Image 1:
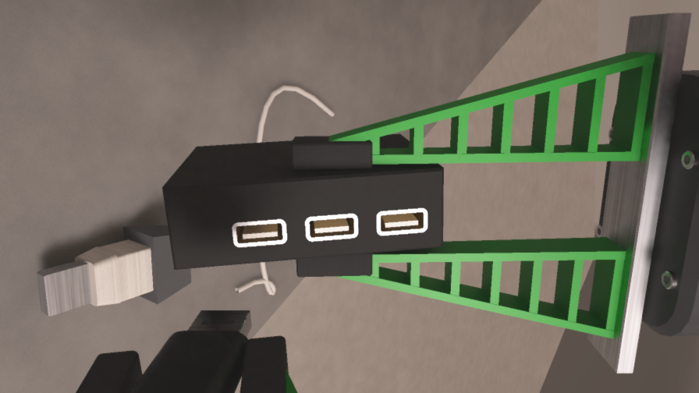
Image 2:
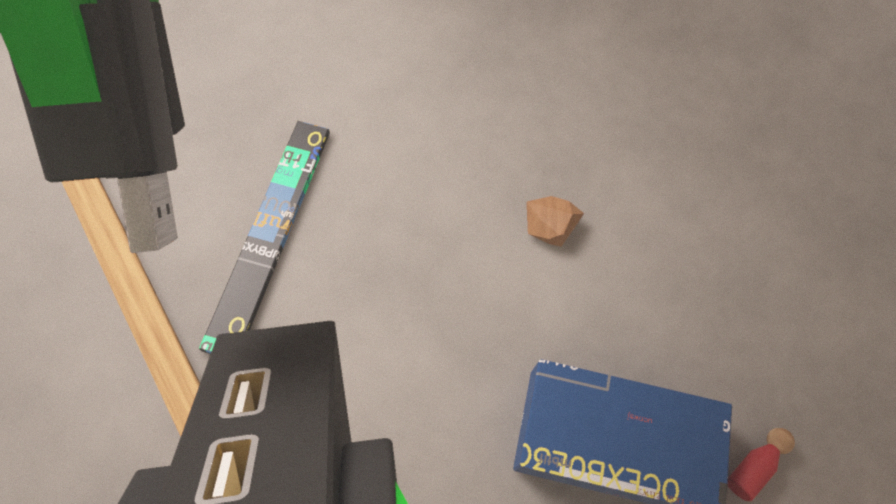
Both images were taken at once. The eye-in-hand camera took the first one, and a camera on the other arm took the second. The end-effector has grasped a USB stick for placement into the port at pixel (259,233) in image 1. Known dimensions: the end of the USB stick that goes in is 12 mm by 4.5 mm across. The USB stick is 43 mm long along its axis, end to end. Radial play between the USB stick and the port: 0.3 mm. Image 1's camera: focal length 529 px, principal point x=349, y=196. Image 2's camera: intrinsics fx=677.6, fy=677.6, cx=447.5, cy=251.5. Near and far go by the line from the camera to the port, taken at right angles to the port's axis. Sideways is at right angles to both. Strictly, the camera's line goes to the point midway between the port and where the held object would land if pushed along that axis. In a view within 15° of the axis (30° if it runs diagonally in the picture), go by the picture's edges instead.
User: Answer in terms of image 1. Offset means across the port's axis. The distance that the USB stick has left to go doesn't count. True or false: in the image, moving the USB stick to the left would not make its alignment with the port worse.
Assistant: False
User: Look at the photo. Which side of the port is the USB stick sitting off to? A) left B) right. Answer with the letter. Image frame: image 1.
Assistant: A
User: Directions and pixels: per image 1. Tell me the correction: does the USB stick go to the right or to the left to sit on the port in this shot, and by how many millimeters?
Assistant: To the right, 4.7 millimeters
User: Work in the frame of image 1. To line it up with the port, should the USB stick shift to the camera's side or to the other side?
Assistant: the camera's side
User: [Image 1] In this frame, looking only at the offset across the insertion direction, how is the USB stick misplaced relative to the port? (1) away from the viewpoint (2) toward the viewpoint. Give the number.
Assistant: 1
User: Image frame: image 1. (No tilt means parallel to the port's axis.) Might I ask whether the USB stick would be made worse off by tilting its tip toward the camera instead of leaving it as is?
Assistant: Yes
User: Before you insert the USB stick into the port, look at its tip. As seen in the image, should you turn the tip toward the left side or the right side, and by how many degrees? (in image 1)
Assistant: The left side, 10 degrees
